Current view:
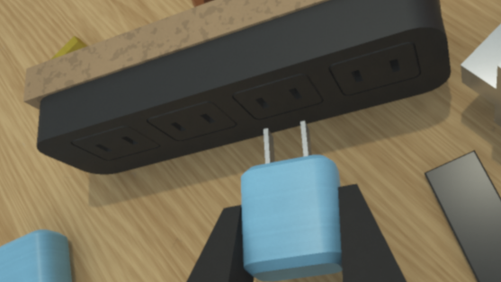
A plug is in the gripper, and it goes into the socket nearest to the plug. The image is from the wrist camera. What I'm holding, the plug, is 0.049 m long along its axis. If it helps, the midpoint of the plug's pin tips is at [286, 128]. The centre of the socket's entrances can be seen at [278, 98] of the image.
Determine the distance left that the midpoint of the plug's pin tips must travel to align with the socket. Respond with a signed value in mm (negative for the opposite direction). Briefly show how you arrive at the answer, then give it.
Leading end at [286, 128], socket at [278, 98]
Gap along the axis ≈ 14.1 mm
Pushed straight in, it lands at [282, 92]
Its miss has a component of 4.4 px right
Scale that way ≈ 2.87 px/mm
Offset = 4.4 / 2.87 = 1.5 mm
Answer: 1.5

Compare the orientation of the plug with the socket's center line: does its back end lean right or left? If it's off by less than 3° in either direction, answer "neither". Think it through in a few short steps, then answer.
Leading end at [286, 128]
30 mm back along its center line: [293, 212]
If it were straight, that would be at [295, 214]
The difference has a component of 2.4 px left
At about 3.2 px/mm, that's 2.4 / 3.2 = 0.7 mm
Its back end leans asin(0.7 / 30) = 1° that way, so its leading end points right
Answer: neither

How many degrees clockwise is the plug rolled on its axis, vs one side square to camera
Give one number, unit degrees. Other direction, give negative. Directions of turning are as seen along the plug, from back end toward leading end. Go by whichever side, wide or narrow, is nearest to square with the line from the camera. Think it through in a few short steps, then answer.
Across its leading end, its midline runs from [266, 132] to [307, 124]
Square to the camera, that would run from [265, 130] to [307, 127]
So it's rolled about 13° counterclockwise
Answer: -13

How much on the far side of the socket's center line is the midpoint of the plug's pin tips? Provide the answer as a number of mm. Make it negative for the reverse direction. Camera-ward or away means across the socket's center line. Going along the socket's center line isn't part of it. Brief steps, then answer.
Leading end at [286, 128], socket at [278, 98]
Gap along the axis ≈ 14.1 mm
Pushed straight in, it lands at [282, 92]
Its miss has a component of 6.1 px toward the camera
Scale that way ≈ 1.48 px/mm
Offset = 6.1 / 1.48 = 4.1 mm
Answer: -4.1

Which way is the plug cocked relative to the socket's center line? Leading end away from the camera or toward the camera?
away

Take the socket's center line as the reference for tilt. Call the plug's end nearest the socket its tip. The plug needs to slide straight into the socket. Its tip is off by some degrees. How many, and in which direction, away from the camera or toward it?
4 degrees, away from the camera.

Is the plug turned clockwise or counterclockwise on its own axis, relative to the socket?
clockwise

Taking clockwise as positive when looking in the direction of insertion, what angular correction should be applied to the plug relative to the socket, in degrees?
-6°

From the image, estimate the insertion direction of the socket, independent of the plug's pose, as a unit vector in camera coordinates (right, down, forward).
[-0.10, -0.94, 0.33]

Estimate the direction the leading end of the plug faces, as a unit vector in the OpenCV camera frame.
[-0.07, -0.92, 0.40]

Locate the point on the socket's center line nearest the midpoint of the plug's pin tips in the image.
[282, 134]
